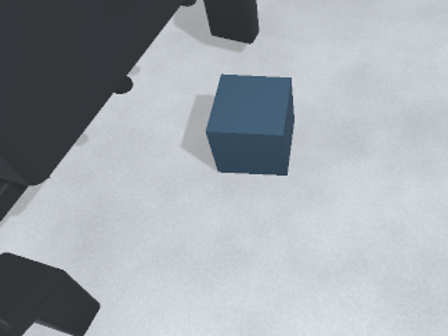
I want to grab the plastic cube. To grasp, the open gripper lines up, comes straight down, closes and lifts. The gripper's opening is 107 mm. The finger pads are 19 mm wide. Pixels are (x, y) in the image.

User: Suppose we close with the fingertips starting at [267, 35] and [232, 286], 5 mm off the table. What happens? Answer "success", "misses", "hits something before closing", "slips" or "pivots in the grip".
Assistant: success
